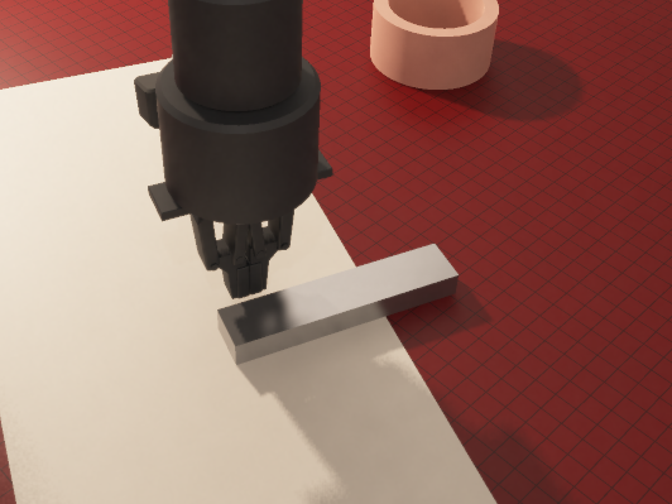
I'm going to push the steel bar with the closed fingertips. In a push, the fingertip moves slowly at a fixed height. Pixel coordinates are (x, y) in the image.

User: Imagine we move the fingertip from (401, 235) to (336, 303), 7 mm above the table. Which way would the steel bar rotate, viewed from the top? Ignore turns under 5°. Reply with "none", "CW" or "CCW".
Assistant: CW
